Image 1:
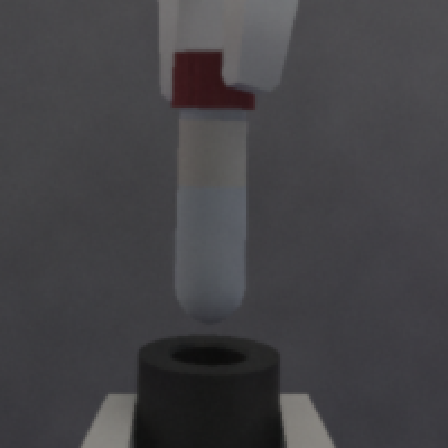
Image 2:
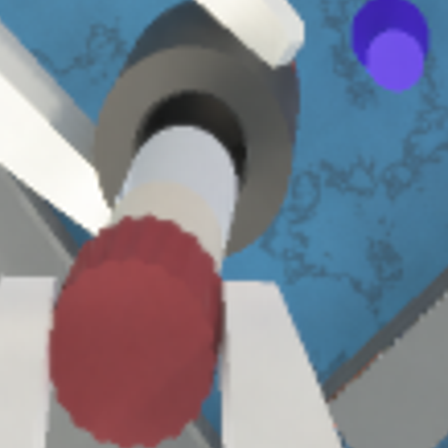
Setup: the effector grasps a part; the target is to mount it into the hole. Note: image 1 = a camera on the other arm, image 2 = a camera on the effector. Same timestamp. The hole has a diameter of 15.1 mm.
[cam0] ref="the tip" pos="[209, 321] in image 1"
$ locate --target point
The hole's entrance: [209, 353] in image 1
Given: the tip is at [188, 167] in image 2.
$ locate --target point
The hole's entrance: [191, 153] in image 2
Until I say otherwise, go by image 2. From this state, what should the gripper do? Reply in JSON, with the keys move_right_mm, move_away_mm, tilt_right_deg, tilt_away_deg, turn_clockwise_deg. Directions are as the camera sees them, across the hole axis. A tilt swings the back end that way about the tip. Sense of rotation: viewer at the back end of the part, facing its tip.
{"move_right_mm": -0.2, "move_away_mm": 0.0, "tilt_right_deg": 0, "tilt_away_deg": 0, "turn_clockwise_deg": 0}
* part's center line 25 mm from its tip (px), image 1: [211, 187]
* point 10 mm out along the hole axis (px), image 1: [210, 296]
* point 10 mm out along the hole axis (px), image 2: [183, 179]
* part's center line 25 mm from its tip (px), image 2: [164, 243]
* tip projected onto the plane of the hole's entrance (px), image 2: [193, 153]
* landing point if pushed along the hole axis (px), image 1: [208, 353]
